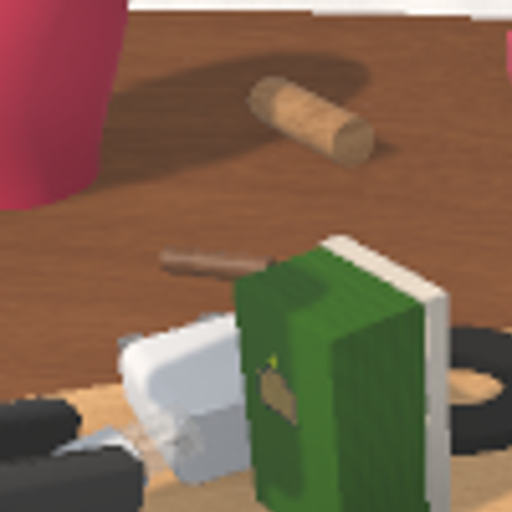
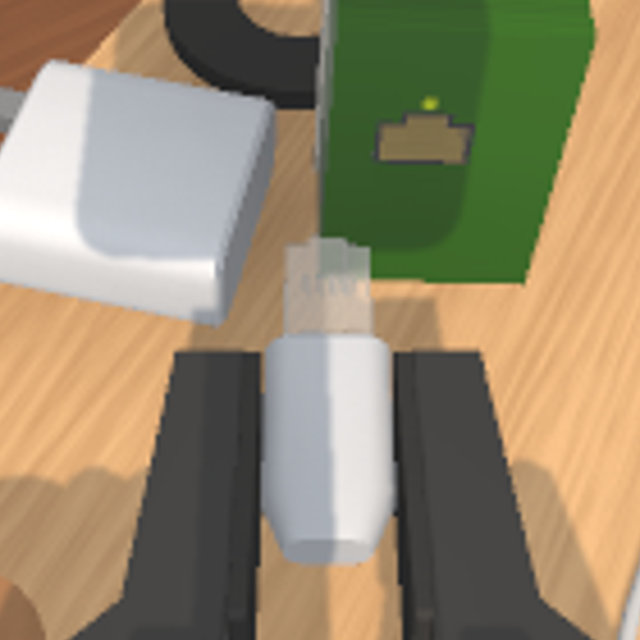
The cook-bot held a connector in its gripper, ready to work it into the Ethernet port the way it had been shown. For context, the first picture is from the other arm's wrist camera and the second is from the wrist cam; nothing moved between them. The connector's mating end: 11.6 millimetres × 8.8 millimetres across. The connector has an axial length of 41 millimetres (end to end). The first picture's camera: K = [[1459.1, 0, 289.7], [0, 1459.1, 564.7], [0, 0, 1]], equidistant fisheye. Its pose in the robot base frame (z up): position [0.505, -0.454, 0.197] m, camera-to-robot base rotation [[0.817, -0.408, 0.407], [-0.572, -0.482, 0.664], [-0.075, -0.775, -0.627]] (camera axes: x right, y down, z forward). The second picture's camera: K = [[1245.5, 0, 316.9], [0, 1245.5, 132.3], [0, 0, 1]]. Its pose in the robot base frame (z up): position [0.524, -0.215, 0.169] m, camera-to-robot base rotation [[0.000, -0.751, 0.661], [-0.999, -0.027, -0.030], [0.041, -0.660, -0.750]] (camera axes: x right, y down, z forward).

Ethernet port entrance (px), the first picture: (277, 397)
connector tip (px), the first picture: (188, 427)
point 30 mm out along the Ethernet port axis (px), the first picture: (154, 451)
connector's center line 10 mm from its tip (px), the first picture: (148, 446)
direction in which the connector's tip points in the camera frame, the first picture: [0.81, -0.44, 0.38]
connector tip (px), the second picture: (327, 257)
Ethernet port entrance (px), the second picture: (423, 143)
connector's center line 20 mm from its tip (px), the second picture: (327, 387)
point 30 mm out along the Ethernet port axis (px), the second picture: (436, 322)
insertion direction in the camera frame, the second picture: [0.00, -0.75, 0.66]
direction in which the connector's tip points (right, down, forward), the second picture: [0.00, -0.78, 0.63]
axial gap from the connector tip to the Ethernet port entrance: 14.7 mm
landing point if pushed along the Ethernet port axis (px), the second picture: (327, 176)
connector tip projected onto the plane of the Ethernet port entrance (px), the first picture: (245, 402)

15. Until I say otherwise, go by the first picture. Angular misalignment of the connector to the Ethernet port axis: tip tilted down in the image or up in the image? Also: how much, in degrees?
1.9° up

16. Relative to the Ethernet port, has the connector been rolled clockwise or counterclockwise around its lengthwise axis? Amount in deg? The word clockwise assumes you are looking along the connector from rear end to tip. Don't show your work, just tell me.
2.3° counterclockwise

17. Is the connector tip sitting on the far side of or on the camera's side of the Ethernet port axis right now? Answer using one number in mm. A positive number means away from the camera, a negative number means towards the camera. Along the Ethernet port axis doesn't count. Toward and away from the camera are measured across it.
+15.4

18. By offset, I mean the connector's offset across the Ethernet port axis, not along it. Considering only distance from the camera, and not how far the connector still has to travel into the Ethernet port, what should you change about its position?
Move it closer to the camera

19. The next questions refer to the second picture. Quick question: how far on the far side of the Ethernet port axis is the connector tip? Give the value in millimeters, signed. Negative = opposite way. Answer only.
+6.4
